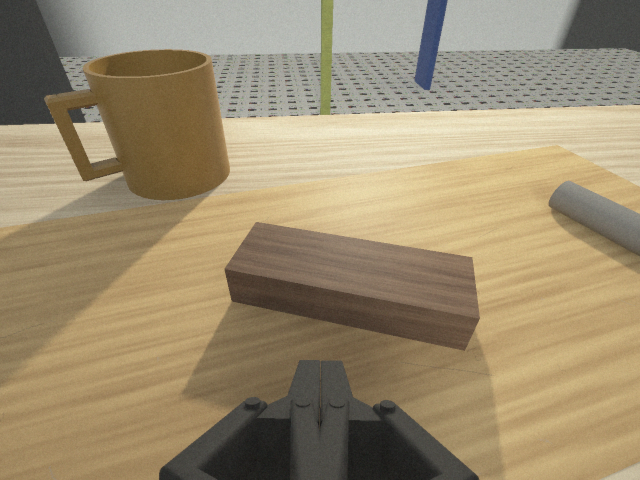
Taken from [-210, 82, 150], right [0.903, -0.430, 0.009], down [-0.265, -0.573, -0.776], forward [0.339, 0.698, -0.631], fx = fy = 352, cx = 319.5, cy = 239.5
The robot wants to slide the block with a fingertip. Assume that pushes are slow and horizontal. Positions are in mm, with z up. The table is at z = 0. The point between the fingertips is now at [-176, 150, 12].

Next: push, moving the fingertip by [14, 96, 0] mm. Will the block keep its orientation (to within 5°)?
No
